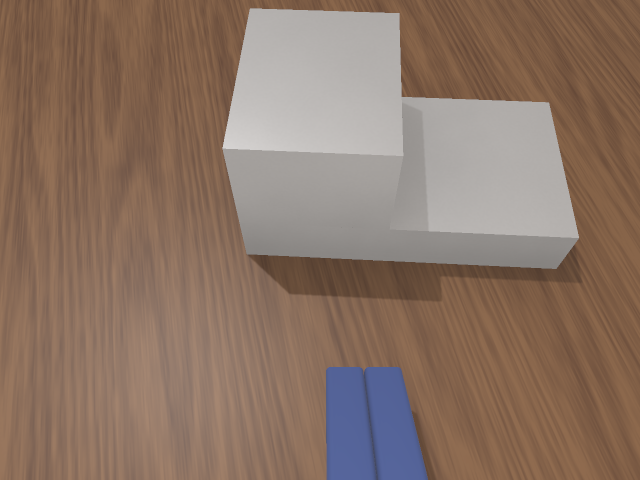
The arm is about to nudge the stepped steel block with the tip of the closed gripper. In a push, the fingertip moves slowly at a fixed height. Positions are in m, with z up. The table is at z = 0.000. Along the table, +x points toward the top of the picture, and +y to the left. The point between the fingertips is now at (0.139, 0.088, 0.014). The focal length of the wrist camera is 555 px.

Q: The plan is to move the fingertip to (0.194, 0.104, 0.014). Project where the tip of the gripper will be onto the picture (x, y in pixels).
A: (302, 200)

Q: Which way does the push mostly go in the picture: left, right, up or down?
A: up

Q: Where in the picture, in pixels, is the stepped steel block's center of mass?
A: (367, 152)

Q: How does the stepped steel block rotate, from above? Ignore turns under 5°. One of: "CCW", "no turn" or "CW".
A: CW
